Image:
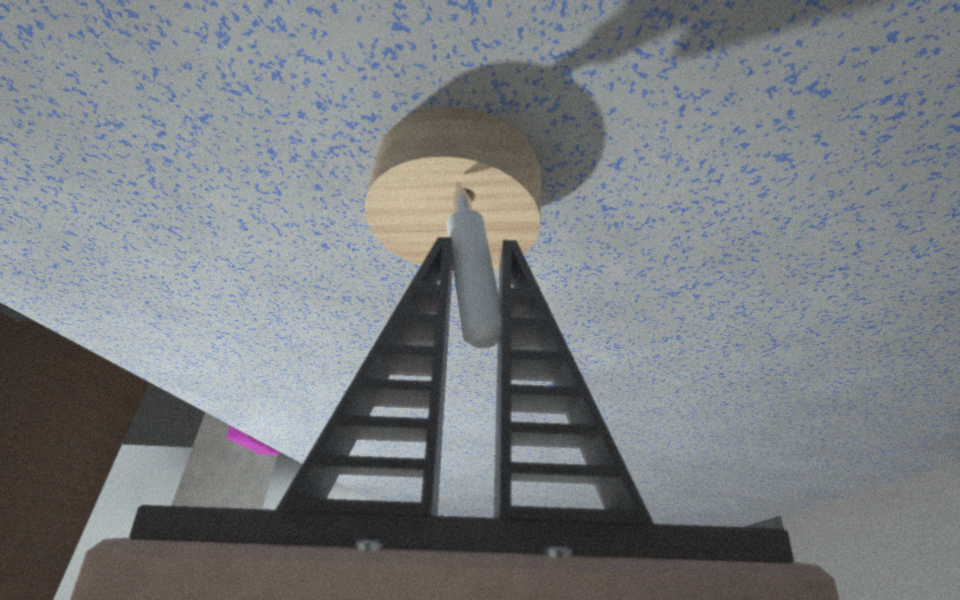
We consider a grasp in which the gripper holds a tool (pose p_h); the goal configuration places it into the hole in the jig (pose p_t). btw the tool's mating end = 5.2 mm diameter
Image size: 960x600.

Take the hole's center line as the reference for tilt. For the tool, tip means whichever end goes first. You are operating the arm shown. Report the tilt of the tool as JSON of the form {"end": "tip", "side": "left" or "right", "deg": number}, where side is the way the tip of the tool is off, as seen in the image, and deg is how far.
{"end": "tip", "side": "left", "deg": 12}
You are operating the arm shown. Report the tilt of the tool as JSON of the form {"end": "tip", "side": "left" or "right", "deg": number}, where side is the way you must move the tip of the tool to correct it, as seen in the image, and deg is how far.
{"end": "tip", "side": "right", "deg": 12}
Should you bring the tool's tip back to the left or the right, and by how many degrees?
The right, 12°
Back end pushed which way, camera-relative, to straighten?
Away from the camera.
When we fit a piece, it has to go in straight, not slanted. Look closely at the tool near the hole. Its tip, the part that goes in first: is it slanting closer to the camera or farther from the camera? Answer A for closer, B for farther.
B
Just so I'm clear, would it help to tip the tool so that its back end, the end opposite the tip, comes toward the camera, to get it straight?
No
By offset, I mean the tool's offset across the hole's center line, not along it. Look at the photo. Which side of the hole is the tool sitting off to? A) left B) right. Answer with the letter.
A
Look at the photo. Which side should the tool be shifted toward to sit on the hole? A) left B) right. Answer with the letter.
B
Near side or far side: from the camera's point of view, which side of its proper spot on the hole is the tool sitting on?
Near side
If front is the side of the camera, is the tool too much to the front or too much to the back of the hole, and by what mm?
Too much to the front, 7.5 mm.
